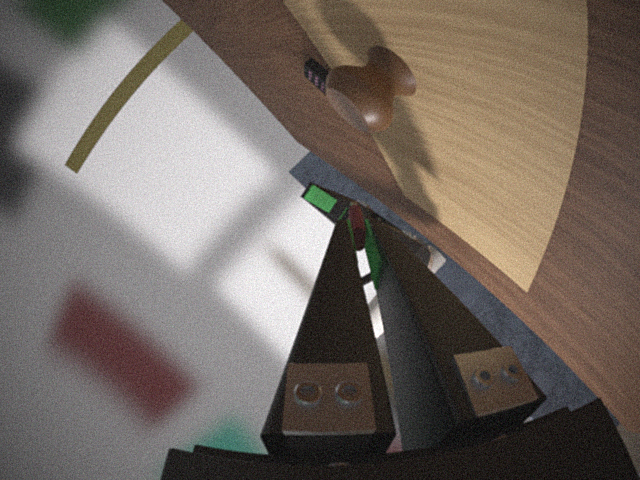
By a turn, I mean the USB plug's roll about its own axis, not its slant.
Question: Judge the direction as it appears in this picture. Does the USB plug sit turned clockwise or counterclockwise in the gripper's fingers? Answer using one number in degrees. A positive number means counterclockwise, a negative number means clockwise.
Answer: -1
